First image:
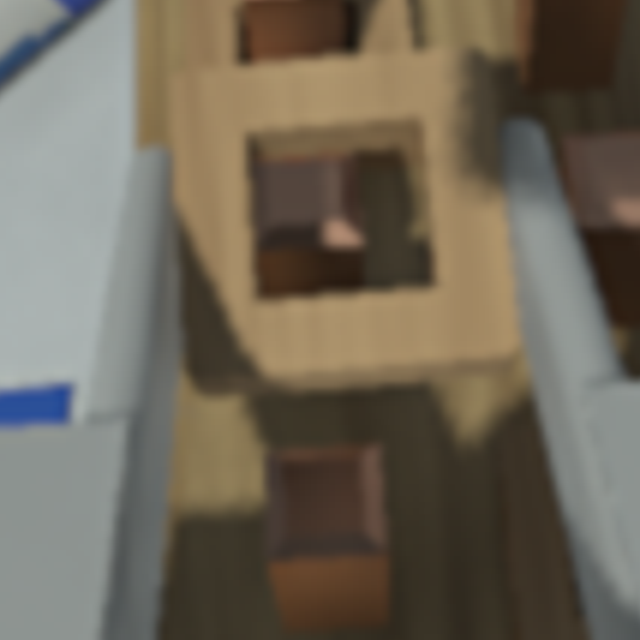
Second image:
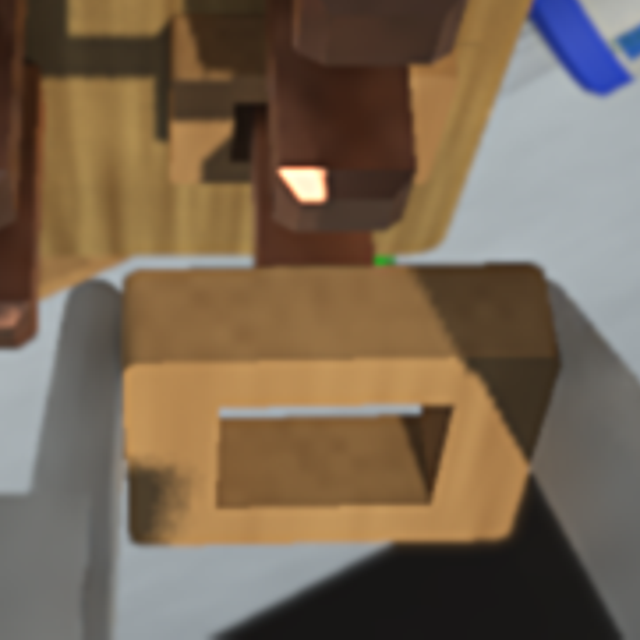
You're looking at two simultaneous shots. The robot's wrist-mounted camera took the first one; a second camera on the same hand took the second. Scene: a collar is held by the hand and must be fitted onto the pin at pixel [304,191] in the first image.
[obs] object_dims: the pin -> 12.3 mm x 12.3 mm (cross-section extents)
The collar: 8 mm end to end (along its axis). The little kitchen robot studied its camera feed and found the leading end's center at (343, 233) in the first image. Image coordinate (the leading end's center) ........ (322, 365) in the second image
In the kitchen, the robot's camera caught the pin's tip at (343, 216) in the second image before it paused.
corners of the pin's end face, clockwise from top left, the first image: (265, 163), (338, 157), (343, 220), (269, 226)
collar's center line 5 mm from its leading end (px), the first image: (340, 217)
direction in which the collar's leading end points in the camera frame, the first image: [0.10, 0.24, 0.96]
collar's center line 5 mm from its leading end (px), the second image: (327, 426)
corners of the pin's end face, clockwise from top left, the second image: (301, 199), (394, 199), (384, 232), (295, 232)
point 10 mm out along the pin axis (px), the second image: (349, 325)
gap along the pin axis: 18 mm
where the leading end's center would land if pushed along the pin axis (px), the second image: (311, 147)
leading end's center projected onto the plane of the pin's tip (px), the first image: (349, 316)
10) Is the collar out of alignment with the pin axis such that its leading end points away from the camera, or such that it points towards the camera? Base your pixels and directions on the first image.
away
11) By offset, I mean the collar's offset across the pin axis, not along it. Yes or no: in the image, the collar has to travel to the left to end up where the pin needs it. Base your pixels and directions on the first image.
Yes
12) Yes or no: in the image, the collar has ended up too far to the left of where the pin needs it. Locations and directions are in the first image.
No
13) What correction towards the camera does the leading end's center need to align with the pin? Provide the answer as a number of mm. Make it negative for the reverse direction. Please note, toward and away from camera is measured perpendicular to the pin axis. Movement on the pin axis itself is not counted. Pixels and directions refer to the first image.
-16
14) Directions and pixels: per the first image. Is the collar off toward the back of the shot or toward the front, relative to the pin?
Toward the front
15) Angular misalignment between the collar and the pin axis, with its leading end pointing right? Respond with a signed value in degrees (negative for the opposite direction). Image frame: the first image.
1
